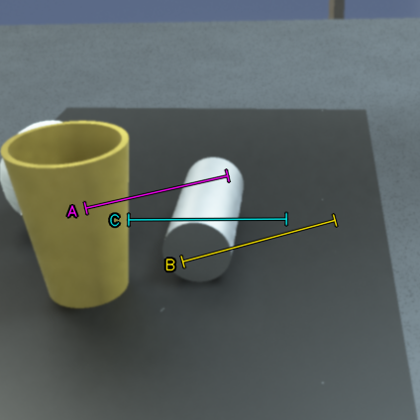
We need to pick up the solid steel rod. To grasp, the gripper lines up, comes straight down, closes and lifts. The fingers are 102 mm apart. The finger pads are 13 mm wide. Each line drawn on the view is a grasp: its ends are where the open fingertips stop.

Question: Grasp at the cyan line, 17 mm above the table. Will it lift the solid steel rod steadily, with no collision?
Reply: Yes
